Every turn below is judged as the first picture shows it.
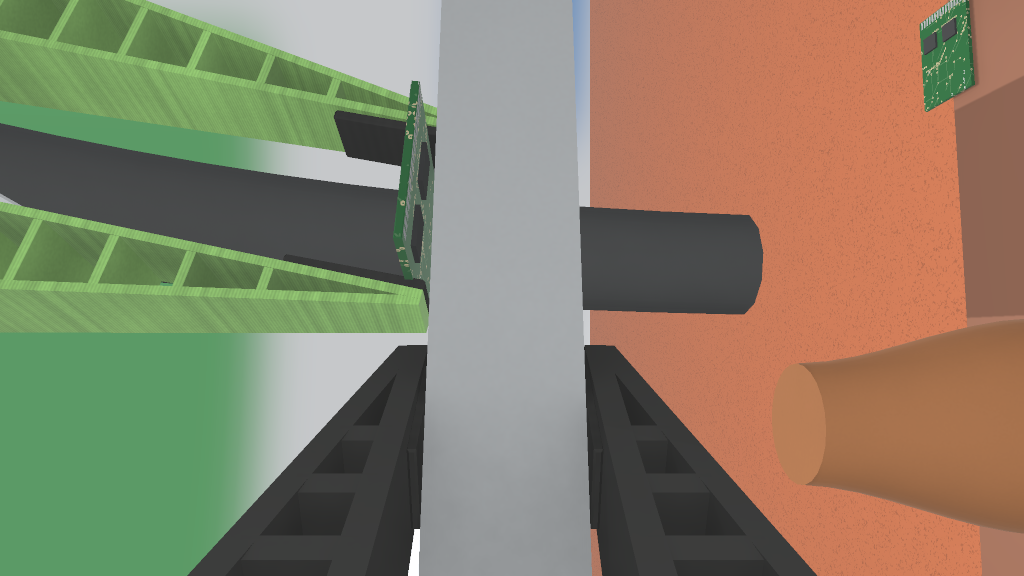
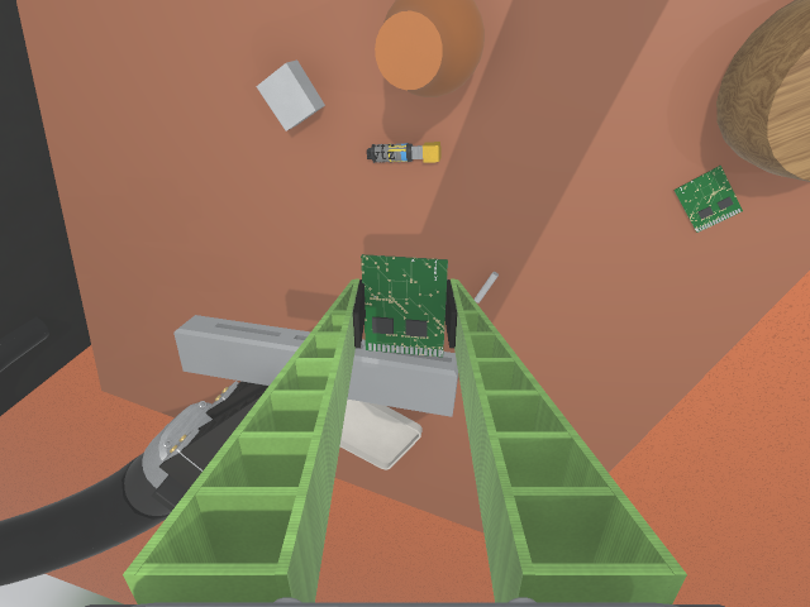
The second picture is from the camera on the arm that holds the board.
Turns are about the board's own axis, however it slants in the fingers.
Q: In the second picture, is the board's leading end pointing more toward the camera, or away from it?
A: away
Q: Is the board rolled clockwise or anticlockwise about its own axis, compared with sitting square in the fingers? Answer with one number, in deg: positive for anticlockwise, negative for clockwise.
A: +9
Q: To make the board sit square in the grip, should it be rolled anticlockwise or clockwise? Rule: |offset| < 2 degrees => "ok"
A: clockwise
